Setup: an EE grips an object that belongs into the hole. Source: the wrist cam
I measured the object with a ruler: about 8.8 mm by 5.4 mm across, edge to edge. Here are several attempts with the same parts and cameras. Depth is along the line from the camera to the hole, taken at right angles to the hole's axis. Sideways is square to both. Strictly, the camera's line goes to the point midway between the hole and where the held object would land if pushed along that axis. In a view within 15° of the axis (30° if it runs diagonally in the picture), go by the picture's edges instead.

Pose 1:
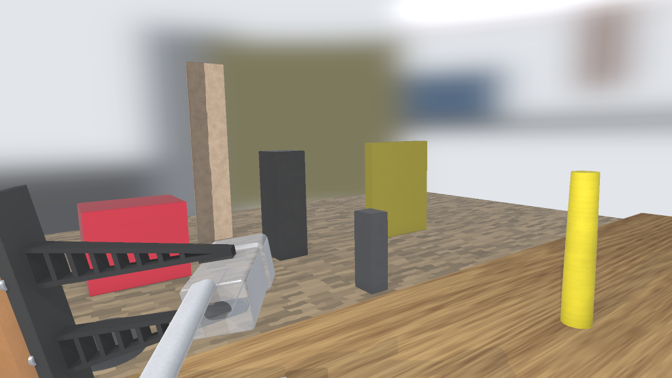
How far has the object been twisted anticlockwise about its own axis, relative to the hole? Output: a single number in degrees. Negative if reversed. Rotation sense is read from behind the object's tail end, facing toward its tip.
11
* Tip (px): x=203, y=287
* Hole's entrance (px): x=217, y=310
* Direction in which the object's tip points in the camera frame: [-0.09, -0.22, 0.97]

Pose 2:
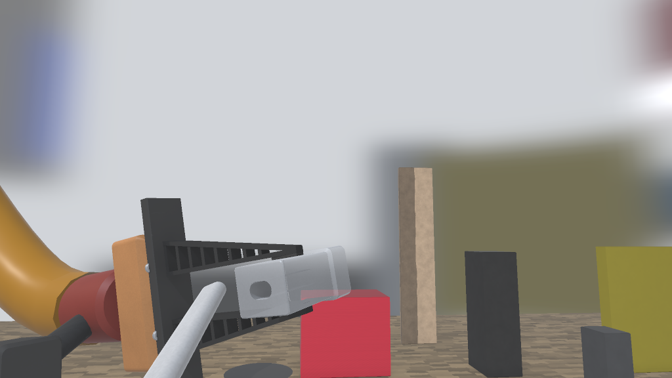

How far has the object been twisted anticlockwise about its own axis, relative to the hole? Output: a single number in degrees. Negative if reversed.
9
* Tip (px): x=214, y=290
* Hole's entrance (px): x=260, y=290
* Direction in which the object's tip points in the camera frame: [-0.03, -0.20, 0.98]

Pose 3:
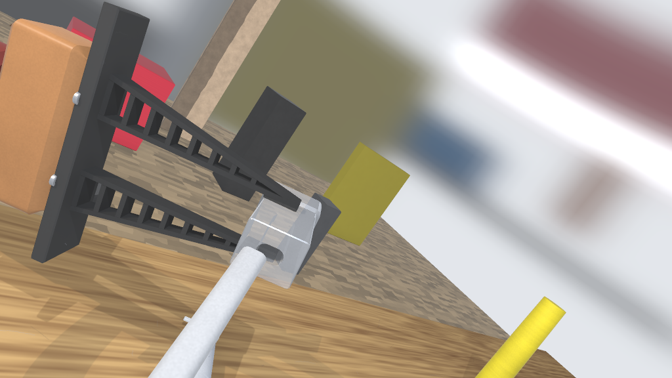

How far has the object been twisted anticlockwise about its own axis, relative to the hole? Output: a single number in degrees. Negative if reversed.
2
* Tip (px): x=254, y=255
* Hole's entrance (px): x=269, y=254
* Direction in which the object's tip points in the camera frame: [0.24, -0.47, 0.85]

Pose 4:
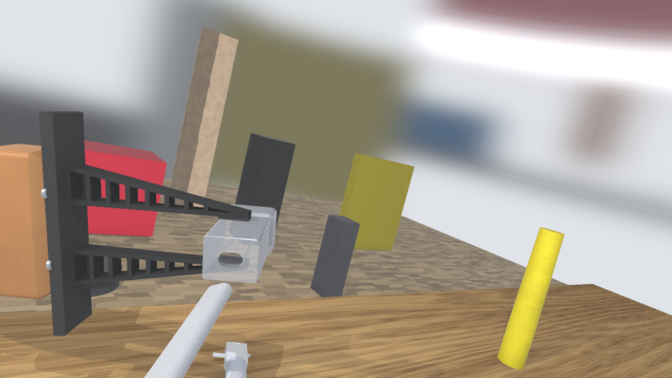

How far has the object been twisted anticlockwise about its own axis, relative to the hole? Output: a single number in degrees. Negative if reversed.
20
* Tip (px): x=219, y=290
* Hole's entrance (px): x=230, y=260
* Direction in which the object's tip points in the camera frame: [0.01, -0.20, 0.98]

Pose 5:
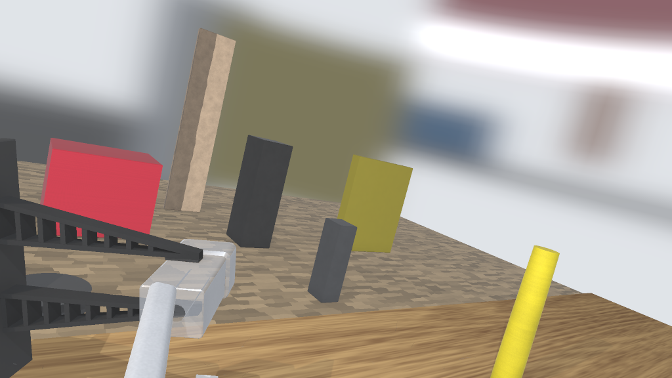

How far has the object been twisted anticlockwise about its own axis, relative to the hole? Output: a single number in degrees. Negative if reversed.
-17
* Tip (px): x=162, y=290
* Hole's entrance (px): x=171, y=312
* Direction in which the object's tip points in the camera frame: [-0.30, -0.21, 0.93]

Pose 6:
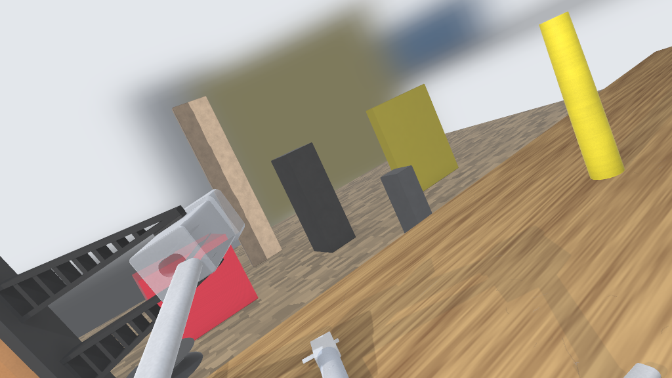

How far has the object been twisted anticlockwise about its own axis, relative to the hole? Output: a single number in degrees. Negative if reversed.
-9
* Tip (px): x=189, y=266
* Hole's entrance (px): x=172, y=265
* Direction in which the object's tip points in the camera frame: [-0.14, -0.38, 0.92]

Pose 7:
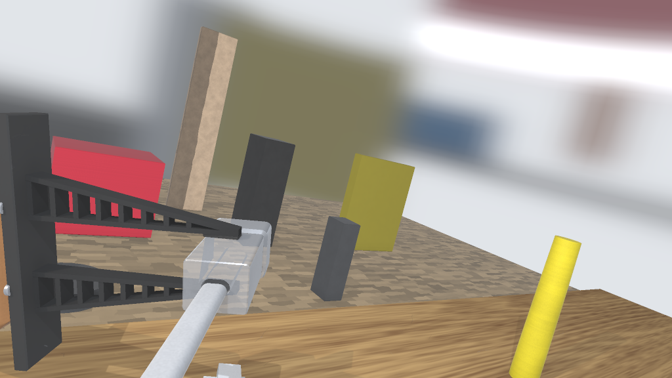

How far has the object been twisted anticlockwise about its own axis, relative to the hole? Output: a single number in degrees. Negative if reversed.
0
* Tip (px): x=214, y=290
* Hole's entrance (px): x=215, y=288
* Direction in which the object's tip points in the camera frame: [-0.03, -0.20, 0.98]
